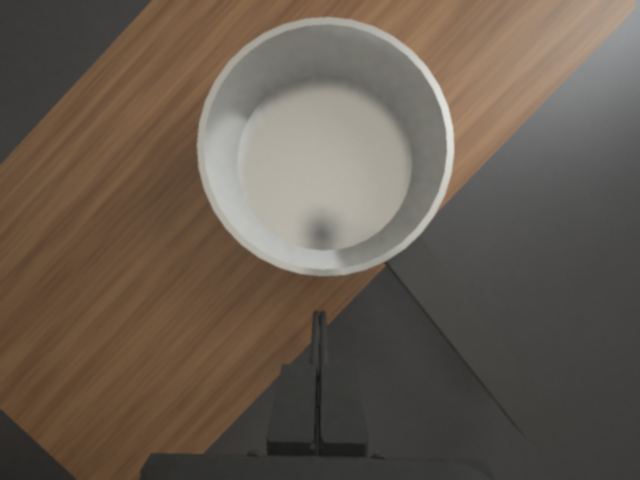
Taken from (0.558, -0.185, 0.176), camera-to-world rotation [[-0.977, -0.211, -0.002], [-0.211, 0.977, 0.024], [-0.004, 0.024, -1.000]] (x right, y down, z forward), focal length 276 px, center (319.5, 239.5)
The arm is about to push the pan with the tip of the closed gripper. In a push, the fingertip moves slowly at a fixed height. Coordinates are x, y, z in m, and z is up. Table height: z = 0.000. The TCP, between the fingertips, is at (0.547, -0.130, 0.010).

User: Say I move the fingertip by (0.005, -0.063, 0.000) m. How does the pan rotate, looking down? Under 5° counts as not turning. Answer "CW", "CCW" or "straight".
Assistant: straight

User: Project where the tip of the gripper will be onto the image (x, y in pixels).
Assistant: (333, 223)

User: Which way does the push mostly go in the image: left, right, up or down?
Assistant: up

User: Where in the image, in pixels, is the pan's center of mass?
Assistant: (338, 176)

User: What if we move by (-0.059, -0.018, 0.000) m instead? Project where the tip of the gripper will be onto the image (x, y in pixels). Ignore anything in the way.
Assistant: (420, 318)

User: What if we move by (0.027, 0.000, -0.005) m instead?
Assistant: (277, 315)
